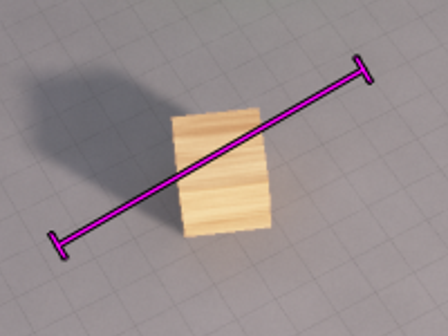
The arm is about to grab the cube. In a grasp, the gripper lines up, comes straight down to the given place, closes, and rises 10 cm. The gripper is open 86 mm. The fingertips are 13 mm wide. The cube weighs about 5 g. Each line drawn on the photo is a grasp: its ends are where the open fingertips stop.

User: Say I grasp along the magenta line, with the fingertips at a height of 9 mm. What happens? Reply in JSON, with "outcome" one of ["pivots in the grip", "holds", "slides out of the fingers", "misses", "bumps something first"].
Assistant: {"outcome": "holds"}
